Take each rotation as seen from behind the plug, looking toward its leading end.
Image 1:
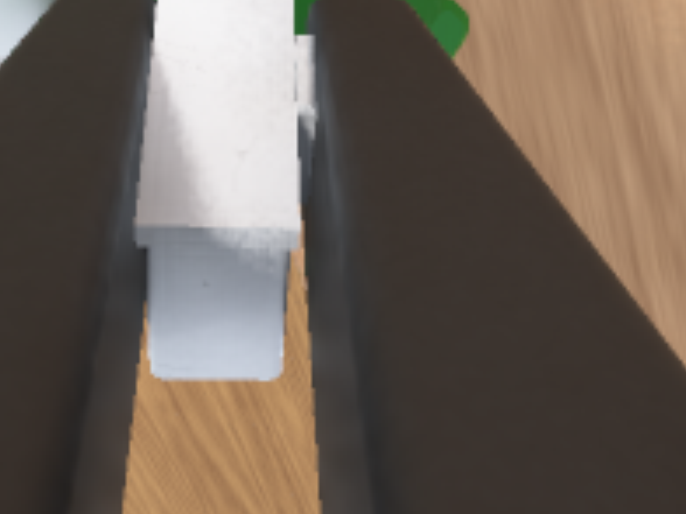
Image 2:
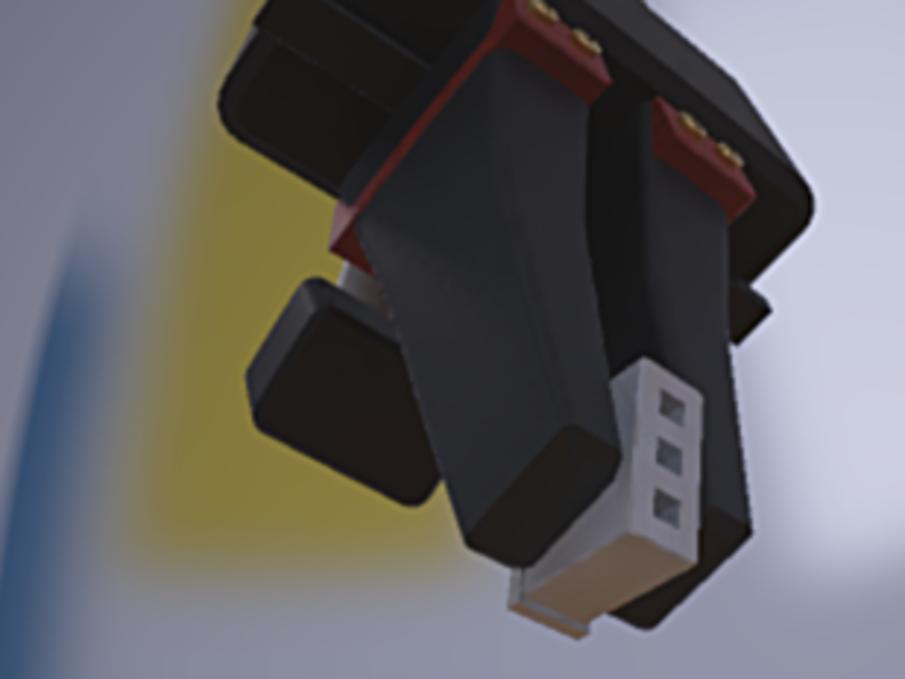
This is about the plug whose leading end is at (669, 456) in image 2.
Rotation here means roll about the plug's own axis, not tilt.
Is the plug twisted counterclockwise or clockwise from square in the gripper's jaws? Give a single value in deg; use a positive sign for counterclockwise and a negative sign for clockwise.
0
